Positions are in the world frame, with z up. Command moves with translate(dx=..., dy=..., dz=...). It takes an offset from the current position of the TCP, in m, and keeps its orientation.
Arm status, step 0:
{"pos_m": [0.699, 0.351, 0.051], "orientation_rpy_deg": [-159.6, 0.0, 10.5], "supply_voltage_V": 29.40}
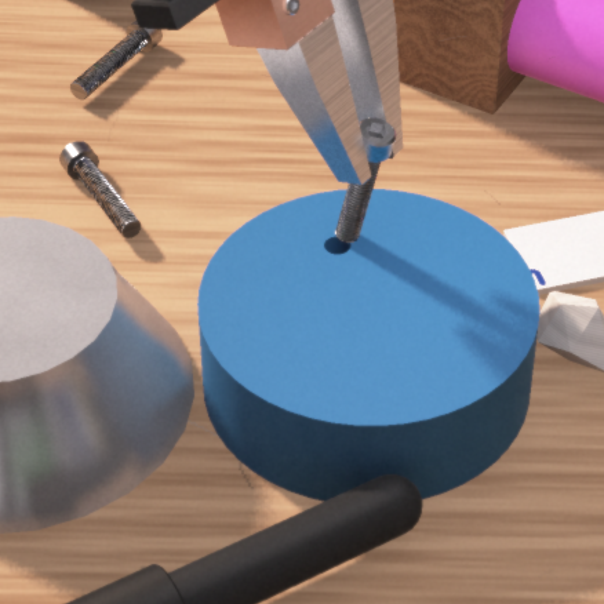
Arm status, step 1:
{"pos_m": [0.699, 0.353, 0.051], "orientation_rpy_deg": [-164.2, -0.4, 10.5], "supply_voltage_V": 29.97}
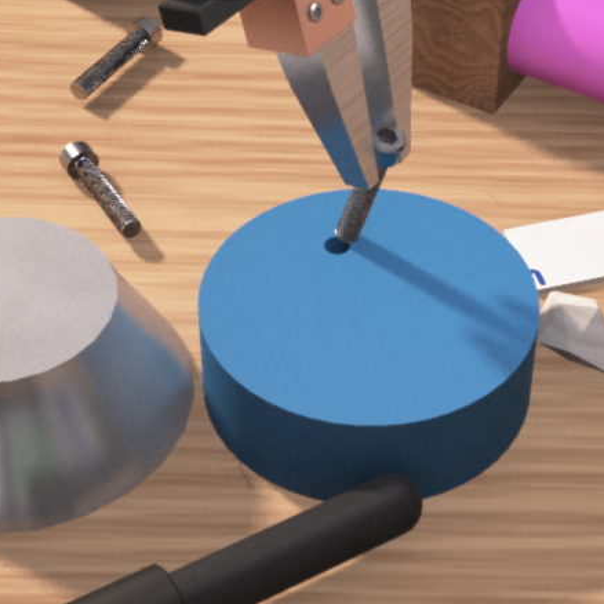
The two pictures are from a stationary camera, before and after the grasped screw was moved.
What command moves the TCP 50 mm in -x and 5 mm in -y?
translate(dx=-0.050, dy=-0.005, dz=0.000)
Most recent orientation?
[-164.2, -0.4, 10.5]
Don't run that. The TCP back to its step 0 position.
translate(dx=0.000, dy=-0.002, dz=0.000)
